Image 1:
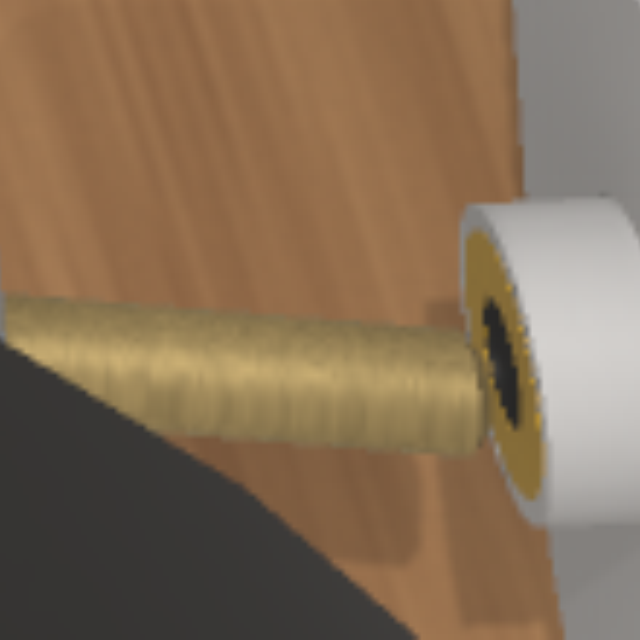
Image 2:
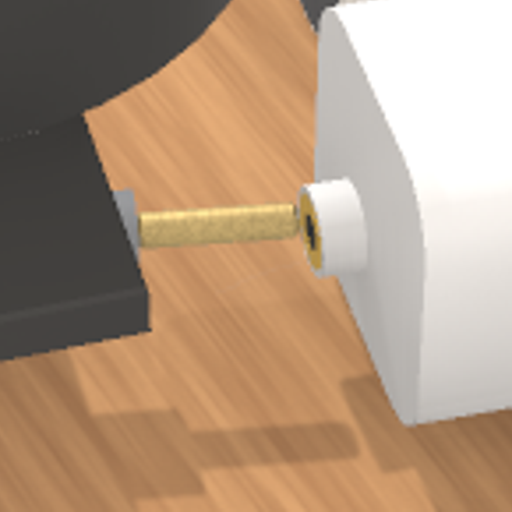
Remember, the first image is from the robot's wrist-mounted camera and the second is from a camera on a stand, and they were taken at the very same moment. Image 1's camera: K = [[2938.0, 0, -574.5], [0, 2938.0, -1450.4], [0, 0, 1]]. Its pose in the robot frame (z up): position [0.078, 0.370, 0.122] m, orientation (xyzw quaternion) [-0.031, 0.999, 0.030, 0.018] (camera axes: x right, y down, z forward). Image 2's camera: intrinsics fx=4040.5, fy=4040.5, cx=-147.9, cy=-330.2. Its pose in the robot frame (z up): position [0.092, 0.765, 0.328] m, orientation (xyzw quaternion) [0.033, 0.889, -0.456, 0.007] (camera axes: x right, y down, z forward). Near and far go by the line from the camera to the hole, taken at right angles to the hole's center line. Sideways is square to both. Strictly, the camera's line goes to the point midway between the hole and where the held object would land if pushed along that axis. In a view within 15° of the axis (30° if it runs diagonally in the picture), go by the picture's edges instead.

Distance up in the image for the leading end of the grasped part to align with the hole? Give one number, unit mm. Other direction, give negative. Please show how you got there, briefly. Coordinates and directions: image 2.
Tip at [297, 219], hole at [310, 231]
Gap along the axis ≈ 1.5 mm
Pushed straight in, it lands at [310, 217]
Its miss has a component of 14.0 px up in the image
Scale that way ≈ 9.18 px/mm
Offset = 14.0 / 9.18 = 1.5 mm
Final answer: -1.5
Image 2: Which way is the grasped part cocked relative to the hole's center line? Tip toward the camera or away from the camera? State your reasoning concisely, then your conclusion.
If it were straight, the grasped part would be seen about 77° from end-on
It's seen about 83° from end-on
Its rear end leans 83 - 77 = 6° away from the camera, so its tip points toward the camera
Final answer: toward
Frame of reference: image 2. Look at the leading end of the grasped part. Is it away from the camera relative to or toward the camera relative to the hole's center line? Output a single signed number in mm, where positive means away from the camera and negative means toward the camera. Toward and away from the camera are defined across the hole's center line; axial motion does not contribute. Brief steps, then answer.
Image 2: tip at [297, 219], hole at [310, 231]
Image 1: tip at [478, 394], hole at [502, 361]
Let g be the gap along the axis, d the offset away from image 2's camera, and s the offset downward in image 2
s ≈ -1.5 mm
In image 2 it looks 1.2 mm out along the axis: 0.98 g + 0.22 d = 1.2
In image 1 it looks 1.0 mm across the axis (down is positive): -0.99 d + 0.16 s = 1.0
Solving: g = 1.5 mm, d = -1.3 mm
Final answer: -1.3
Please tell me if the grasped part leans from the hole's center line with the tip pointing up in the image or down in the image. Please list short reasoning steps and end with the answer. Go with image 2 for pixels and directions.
Tip at [297, 219]
10 mm back along its center line: [207, 226]
If it were straight, that would be at [209, 234]
The difference has a component of 9.1 px up in the image
At about 9.2 px/mm, that's 9.1 / 9.2 = 1.0 mm
Its rear end leans asin(1.0 / 10) = 6° that way, so its tip points down in the image
Final answer: down
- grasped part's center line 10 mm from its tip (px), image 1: [203, 372]
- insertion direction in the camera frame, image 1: [1.00, -0.08, -0.04]
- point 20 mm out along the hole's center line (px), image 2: [135, 261]
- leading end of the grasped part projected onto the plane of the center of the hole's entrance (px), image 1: [519, 391]
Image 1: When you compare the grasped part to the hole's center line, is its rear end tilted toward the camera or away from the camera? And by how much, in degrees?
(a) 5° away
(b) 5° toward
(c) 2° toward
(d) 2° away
b
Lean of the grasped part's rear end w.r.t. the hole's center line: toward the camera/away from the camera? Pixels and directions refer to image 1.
toward
